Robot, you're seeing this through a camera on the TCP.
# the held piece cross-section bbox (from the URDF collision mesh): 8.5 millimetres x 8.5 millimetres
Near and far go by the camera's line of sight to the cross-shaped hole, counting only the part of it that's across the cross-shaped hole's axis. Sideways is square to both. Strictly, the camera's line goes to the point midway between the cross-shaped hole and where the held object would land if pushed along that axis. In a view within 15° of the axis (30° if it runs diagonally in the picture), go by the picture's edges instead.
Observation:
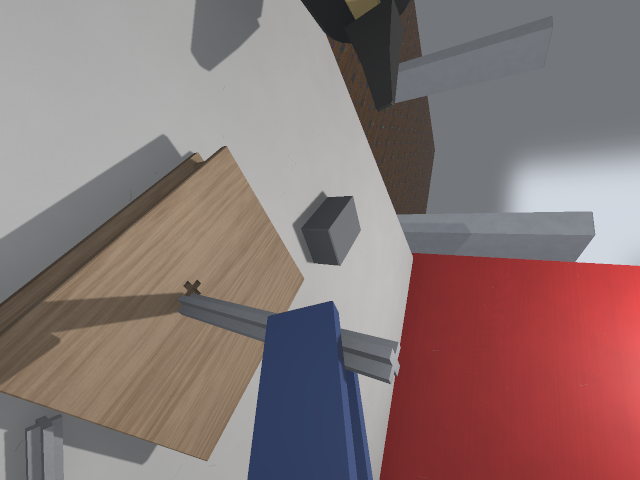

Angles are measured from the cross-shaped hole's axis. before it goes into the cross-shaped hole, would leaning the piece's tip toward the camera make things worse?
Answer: no
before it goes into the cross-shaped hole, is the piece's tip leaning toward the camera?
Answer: no
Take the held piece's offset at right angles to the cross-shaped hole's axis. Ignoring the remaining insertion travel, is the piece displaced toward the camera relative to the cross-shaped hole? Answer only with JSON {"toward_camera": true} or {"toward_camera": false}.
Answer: {"toward_camera": true}
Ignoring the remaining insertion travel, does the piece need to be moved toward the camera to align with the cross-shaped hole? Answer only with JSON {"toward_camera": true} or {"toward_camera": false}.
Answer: {"toward_camera": false}
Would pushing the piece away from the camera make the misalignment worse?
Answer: No
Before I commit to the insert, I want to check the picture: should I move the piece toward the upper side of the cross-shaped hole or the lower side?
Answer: Move it toward the upper side in the picture.
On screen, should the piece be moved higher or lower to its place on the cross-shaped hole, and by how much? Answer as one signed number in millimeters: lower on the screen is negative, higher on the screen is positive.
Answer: +5.7 mm
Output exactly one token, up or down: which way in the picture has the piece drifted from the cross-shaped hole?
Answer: down
